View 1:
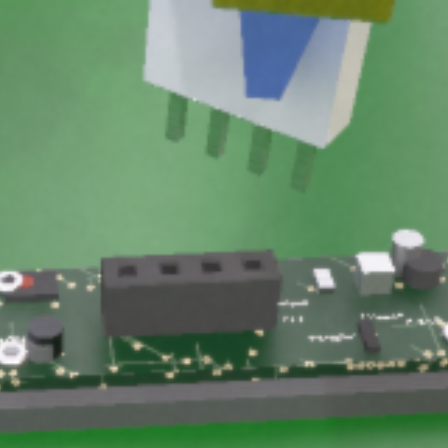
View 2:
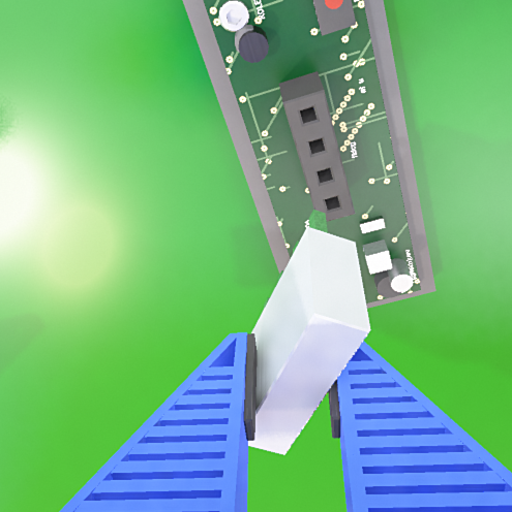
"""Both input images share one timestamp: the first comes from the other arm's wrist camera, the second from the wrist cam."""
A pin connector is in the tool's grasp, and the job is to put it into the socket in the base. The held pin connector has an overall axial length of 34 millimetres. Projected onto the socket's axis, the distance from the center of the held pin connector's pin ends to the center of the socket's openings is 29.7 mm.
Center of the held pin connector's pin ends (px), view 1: (235, 161)
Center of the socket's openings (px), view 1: (190, 266)
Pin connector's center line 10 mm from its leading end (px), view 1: (243, 111)
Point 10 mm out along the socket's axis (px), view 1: (193, 223)
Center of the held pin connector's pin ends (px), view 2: (292, 261)
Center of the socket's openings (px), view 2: (321, 162)
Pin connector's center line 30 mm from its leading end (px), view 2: (297, 373)
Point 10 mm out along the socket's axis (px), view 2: (326, 182)
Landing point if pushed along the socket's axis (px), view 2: (282, 191)
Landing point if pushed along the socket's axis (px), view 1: (223, 300)
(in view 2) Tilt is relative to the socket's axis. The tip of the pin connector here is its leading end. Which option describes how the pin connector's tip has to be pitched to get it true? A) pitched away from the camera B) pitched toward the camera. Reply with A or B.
A
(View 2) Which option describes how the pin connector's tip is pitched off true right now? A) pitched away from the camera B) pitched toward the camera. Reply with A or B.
B
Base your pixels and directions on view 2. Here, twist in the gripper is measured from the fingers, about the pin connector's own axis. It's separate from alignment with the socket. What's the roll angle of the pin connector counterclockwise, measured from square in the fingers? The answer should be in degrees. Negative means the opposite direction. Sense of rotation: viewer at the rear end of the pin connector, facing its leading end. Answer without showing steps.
-25.8
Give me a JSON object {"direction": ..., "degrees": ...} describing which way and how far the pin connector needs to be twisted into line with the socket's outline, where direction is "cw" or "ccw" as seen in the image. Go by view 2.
{"direction": "ccw", "degrees": 37.7}
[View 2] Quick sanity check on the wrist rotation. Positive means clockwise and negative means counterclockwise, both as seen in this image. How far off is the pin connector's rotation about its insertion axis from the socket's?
37.7°
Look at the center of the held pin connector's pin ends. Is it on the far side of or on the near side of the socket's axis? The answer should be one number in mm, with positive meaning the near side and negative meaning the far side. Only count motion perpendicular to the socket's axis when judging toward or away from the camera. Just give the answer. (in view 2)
-5.4
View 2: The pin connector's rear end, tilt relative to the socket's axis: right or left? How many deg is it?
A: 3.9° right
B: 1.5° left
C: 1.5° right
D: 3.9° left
D
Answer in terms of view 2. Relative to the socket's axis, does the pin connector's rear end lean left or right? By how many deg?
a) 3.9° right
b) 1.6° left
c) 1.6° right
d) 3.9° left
d
